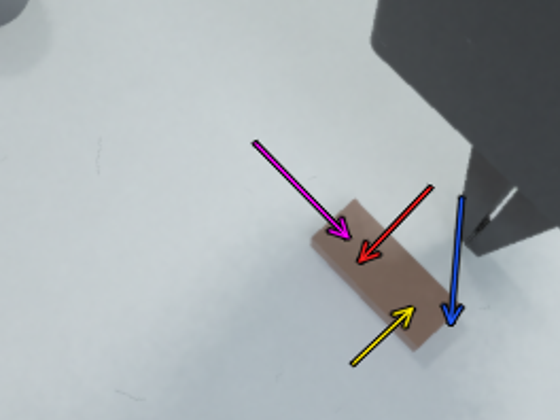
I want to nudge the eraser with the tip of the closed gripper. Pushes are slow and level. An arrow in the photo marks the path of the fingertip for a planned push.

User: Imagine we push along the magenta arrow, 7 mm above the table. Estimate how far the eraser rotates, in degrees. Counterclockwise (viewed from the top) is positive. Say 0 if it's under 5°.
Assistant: 0
